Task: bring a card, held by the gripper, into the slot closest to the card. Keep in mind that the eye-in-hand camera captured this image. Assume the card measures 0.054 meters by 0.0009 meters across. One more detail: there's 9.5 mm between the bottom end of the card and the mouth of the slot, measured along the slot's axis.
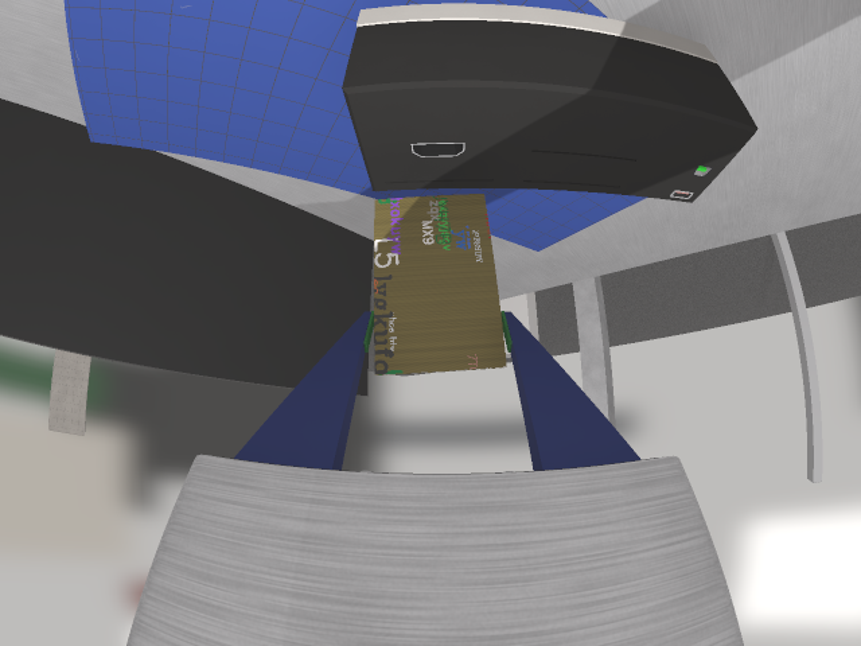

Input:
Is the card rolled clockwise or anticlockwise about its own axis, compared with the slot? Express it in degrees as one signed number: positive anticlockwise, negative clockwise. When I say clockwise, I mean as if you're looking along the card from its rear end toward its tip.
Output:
-1.4

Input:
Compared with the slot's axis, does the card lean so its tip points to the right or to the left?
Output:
left

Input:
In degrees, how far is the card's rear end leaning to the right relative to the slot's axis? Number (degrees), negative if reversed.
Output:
3.0

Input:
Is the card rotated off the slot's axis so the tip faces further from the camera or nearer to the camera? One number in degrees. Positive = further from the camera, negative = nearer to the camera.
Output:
1.9

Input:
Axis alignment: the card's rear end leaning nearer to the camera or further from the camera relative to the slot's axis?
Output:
nearer

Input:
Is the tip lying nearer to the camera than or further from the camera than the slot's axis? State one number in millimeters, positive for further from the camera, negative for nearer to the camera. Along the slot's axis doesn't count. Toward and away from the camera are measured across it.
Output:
0.0

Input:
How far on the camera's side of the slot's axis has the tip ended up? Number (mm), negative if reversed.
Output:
0.0

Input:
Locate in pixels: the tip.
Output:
[429, 196]

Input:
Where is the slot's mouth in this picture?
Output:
[439, 180]

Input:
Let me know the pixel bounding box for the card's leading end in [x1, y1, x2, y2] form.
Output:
[377, 193, 481, 200]

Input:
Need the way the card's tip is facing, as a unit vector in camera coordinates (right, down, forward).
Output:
[-0.06, -0.95, 0.30]

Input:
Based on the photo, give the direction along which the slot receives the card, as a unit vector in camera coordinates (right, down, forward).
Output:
[0.00, -0.96, 0.27]

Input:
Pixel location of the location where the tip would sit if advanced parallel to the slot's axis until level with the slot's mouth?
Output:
[429, 181]

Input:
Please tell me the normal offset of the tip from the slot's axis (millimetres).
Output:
5.0
